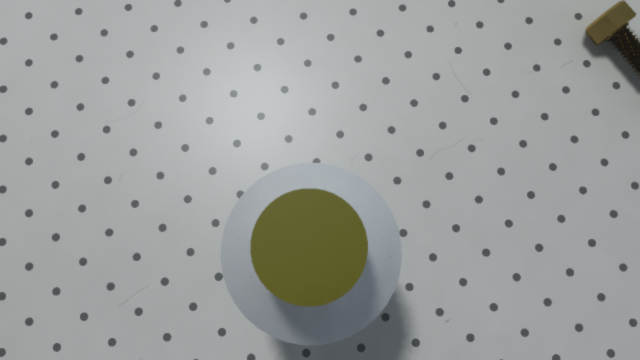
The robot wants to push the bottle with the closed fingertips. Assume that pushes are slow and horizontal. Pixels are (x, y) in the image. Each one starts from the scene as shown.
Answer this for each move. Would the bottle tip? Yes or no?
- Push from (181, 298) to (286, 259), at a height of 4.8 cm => No
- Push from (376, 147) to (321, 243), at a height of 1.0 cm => No
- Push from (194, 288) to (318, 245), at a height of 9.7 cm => Yes
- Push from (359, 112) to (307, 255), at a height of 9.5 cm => Yes
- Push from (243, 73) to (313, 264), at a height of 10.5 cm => Yes
